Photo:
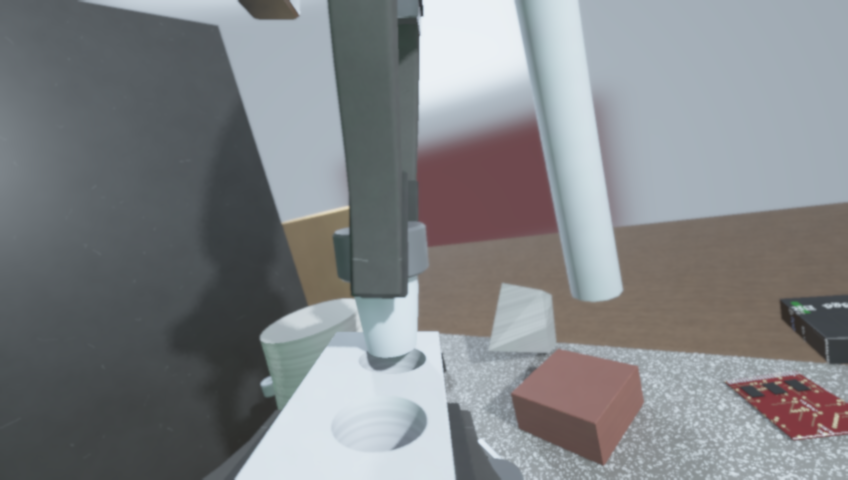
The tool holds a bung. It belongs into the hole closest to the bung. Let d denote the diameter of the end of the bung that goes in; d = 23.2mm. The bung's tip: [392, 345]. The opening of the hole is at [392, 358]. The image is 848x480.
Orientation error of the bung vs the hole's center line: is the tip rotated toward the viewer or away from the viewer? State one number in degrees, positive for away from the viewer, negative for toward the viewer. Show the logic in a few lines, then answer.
If it were straight, the bung would be seen about 68° from end-on
It's seen about 65° from end-on
Its back end leans 68 - 65 = 3° toward the viewer, so its tip points away from the viewer
Answer: 3
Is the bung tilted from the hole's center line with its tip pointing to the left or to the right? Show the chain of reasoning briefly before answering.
Tip at [392, 345]
10 mm back along its center line: [389, 319]
If it were straight, that would be at [391, 319]
The difference has a component of 2.6 px to the left
At about 2.74 px/mm, that's 2.6 / 2.74 = 0.9 mm
Its back end leans asin(0.9 / 10) = 5° that way, so its tip points to the right
Answer: Right
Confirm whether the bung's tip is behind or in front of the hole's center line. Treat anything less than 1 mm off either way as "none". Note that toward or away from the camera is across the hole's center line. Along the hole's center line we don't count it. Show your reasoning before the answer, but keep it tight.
Tip at [392, 345], hole at [392, 358]
Gap along the axis ≈ 1.1 mm
Pushed straight in, it lands at [392, 348]
Its miss has a component of 10.1 px away from the viewer
Scale that way ≈ 1.13 px/mm
Offset = 10.1 / 1.13 = 8.9 mm
Answer: Behind
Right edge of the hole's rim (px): [426, 357]
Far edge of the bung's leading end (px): [391, 335]
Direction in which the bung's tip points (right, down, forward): [0.09, 0.98, 0.15]
